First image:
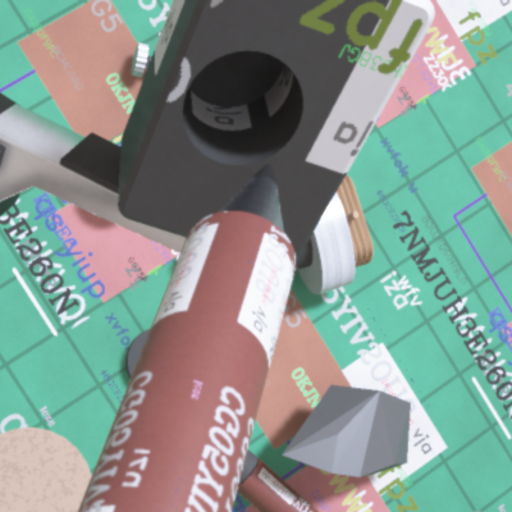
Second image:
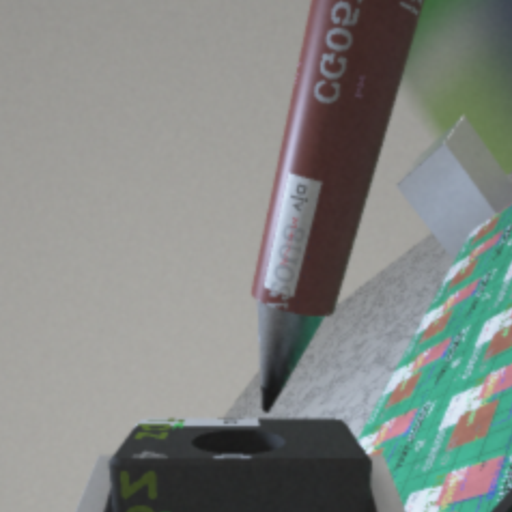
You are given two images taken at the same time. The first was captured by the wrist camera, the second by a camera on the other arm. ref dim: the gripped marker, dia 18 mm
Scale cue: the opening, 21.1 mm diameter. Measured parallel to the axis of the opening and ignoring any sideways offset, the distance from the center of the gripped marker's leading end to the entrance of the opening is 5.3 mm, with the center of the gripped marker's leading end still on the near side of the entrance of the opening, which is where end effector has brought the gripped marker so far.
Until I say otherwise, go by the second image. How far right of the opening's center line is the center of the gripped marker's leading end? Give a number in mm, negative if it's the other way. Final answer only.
+6
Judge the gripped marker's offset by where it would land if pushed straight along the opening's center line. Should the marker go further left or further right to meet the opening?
left
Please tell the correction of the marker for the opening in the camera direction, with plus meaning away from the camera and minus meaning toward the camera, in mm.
-7 mm
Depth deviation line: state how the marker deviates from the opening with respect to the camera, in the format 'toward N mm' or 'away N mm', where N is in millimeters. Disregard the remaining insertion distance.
away 7 mm
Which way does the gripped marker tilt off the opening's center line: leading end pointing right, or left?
Left
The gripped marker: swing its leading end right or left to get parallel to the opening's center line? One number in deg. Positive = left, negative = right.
-12
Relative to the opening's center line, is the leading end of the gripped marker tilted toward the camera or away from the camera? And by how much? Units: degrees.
Away, 12°
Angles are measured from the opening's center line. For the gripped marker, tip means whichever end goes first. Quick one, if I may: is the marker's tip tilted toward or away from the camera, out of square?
Away
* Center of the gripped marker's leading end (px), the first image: [268, 168]
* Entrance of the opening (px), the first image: [242, 110]
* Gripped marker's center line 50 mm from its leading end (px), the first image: [203, 364]
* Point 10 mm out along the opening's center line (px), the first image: [247, 135]
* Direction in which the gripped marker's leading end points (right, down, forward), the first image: [0.30, -0.71, 0.64]
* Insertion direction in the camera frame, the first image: [0.04, -0.65, 0.76]
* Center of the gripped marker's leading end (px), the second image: [265, 410]
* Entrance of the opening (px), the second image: [238, 441]
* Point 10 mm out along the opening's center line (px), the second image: [238, 397]
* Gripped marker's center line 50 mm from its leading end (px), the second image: [325, 170]
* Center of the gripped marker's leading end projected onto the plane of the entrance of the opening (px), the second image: [265, 433]
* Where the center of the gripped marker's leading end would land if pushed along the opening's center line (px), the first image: [265, 154]
